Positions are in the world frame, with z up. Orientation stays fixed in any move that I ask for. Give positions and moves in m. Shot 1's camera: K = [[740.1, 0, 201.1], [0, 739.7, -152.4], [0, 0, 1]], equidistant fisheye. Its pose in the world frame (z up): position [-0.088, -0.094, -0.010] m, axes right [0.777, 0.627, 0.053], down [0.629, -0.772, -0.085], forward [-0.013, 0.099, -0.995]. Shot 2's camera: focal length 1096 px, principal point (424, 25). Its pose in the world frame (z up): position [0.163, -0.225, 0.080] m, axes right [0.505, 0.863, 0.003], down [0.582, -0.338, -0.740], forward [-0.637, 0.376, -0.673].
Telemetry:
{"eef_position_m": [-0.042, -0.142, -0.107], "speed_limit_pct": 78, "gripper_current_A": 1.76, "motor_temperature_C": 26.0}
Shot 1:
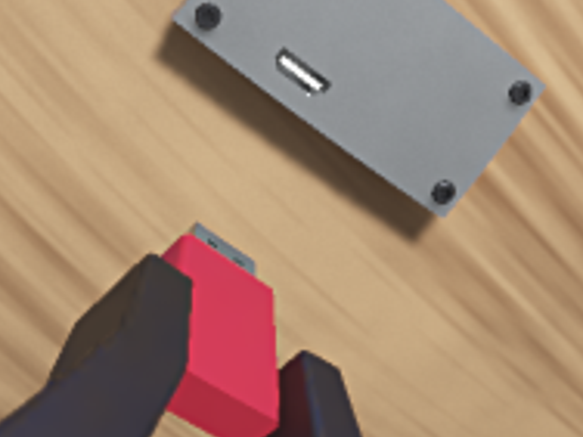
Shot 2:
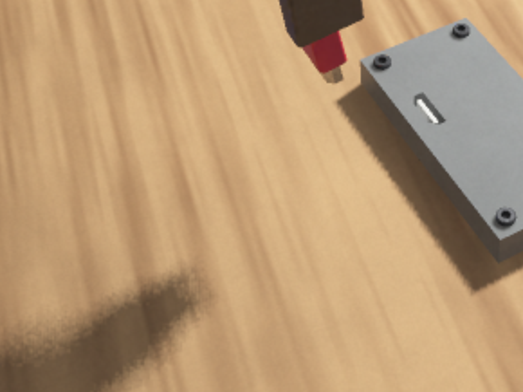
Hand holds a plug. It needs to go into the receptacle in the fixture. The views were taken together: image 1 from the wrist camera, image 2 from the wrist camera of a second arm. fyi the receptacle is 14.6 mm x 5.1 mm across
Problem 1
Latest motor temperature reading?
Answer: 26.0 C
